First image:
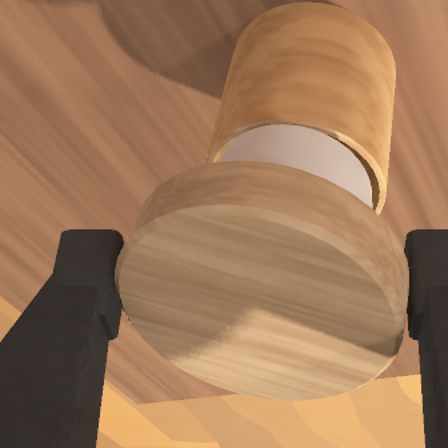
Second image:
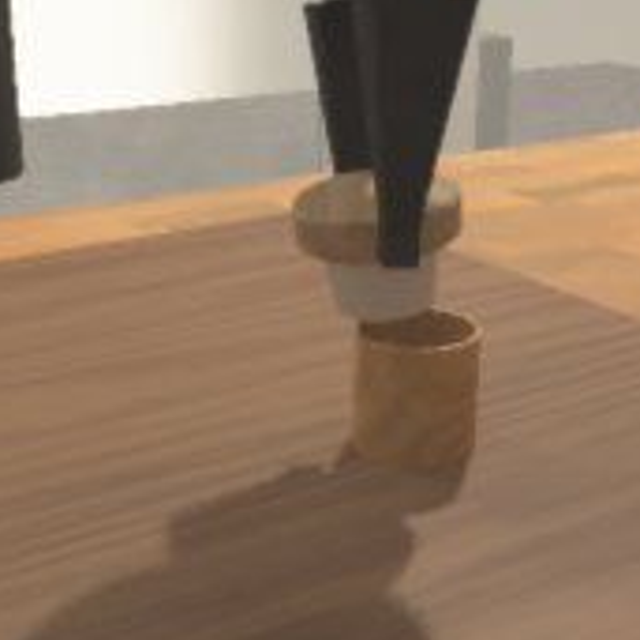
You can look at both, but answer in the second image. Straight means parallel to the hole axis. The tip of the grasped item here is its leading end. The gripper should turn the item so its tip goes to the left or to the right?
So the tip goes to the left.
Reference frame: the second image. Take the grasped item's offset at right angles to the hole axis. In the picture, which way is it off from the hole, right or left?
left
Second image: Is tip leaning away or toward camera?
away
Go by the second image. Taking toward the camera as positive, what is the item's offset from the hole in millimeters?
1.1 mm
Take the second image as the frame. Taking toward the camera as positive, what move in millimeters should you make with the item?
-1.1 mm
